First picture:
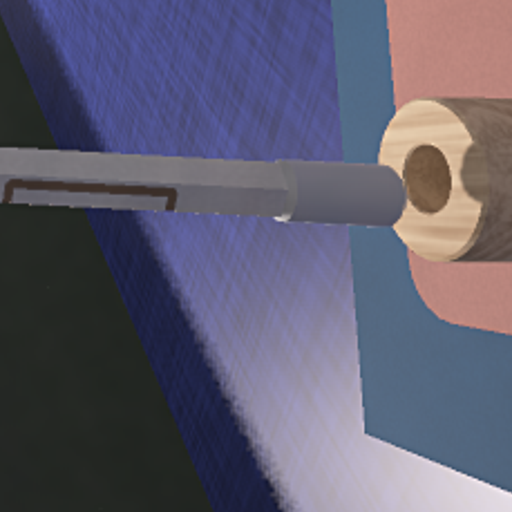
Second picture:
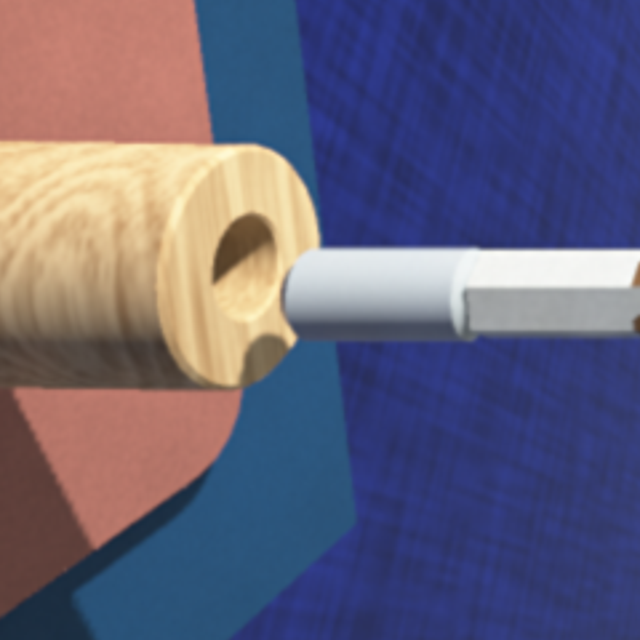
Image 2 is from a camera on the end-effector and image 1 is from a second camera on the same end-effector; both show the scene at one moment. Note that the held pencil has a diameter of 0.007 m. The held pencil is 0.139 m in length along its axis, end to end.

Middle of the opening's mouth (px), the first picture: (426, 178)
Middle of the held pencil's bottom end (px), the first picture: (393, 196)
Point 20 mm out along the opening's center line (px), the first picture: (254, 175)
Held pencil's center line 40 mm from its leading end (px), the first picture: (42, 177)
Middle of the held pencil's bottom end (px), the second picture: (298, 295)
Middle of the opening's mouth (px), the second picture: (249, 267)
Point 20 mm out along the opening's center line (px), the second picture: (510, 271)
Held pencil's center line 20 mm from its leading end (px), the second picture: (567, 294)
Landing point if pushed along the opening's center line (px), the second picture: (233, 294)
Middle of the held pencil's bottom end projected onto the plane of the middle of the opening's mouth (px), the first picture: (436, 197)

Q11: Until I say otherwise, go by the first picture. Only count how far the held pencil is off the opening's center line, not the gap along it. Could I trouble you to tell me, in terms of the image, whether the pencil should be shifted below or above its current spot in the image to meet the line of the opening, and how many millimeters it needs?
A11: Above, 2.1 mm

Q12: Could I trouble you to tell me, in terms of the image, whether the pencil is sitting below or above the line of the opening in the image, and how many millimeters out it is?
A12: Below, 2.1 mm

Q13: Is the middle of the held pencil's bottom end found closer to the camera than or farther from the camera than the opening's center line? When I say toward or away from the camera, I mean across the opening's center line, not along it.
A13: Closer
